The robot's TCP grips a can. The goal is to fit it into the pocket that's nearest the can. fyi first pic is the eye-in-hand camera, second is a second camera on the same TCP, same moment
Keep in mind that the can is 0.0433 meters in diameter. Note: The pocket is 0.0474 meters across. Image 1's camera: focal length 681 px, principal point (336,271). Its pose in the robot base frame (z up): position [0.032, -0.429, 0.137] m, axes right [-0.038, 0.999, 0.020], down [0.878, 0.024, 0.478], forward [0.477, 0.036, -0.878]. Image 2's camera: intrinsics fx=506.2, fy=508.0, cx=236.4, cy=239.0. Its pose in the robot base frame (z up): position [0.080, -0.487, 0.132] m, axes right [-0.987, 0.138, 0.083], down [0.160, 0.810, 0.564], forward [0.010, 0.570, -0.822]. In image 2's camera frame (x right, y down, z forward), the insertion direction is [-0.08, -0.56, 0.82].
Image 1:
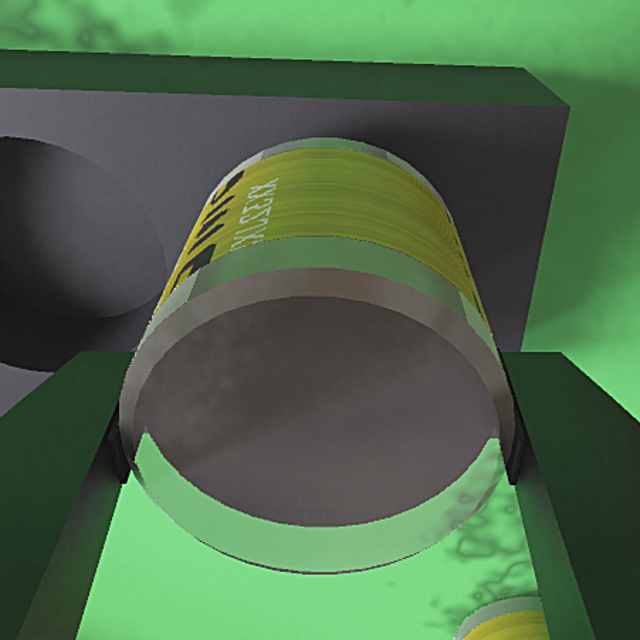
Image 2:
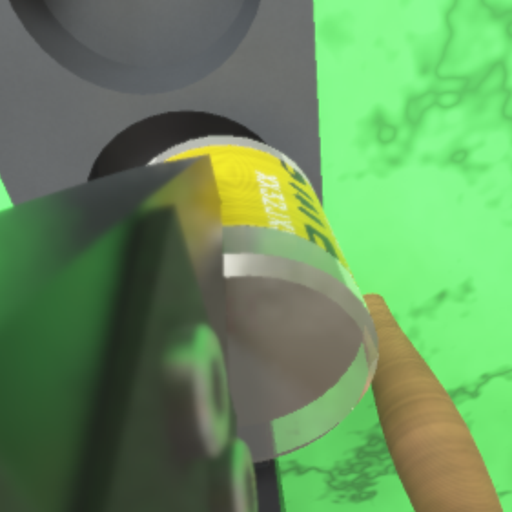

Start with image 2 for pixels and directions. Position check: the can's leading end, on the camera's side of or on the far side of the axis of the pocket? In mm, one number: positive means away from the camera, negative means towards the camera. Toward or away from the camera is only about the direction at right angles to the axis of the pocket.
-0.3
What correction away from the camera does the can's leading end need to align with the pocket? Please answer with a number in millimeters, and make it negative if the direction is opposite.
+0.3
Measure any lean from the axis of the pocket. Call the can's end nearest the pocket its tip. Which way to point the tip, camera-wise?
Toward the camera.
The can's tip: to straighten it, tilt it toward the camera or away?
Toward, by 2°.
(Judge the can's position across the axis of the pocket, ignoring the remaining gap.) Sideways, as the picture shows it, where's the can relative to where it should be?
Too far right
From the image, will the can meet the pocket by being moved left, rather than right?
Yes
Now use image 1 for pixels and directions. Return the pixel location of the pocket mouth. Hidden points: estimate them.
(321,272)
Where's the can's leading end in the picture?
(326,261)
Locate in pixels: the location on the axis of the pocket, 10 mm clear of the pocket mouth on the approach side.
(321,301)
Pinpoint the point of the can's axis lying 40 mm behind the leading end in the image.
(317,424)
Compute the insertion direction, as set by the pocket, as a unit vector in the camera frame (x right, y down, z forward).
[-0.02, -0.48, 0.88]
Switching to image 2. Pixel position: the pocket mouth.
(189,208)
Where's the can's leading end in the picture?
(220,226)
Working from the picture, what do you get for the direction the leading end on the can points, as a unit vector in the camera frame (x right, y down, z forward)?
[-0.08, -0.54, 0.84]
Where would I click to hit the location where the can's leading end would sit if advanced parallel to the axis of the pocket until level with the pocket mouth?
(218,206)
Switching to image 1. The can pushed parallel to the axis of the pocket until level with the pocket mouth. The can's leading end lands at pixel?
(325,238)
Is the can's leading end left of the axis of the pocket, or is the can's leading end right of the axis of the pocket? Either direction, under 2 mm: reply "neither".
neither
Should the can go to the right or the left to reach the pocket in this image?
The left
